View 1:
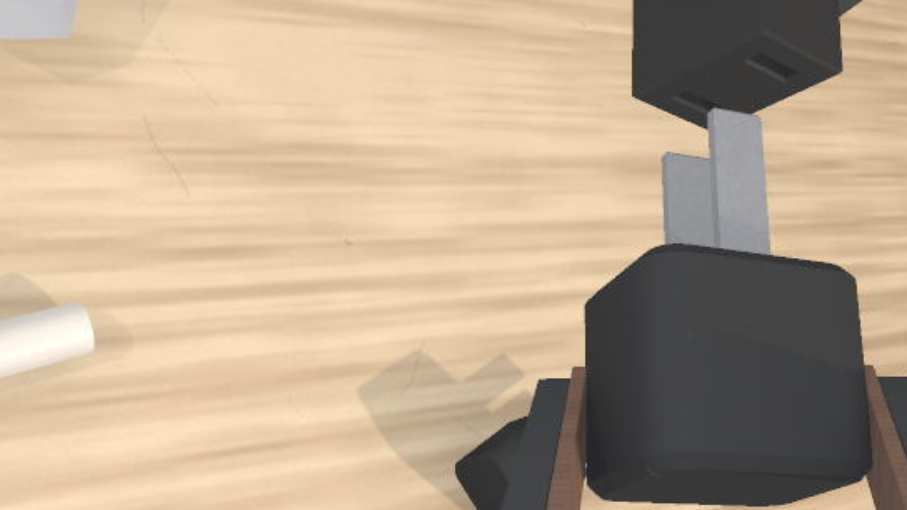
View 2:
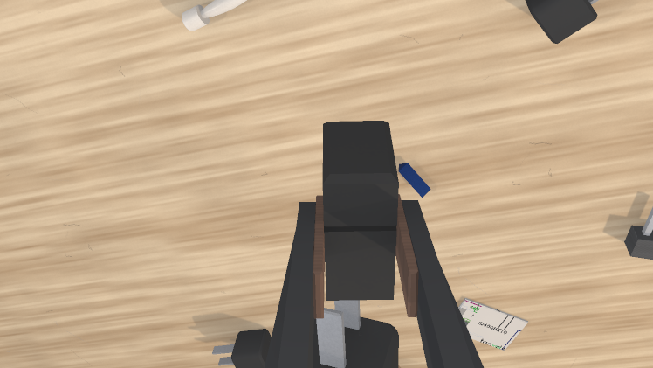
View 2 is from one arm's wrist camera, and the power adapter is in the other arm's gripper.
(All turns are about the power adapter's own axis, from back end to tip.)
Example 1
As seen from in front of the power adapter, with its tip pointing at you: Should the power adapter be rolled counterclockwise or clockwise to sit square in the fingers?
clockwise
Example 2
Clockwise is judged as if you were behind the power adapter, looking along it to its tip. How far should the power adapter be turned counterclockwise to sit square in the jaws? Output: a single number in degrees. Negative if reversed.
26
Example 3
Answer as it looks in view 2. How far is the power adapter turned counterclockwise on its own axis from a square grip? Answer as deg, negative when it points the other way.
26
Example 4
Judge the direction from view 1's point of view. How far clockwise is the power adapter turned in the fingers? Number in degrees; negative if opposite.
26
